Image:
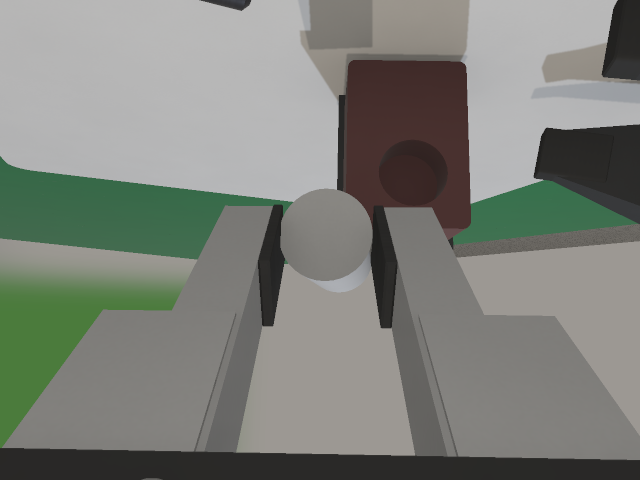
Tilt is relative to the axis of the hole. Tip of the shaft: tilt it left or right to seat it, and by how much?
Left by 5.4°

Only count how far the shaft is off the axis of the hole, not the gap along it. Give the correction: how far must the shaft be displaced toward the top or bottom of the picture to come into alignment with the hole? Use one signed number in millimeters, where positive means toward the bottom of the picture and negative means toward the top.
-32 mm

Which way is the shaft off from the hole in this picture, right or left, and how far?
Left, 27 mm
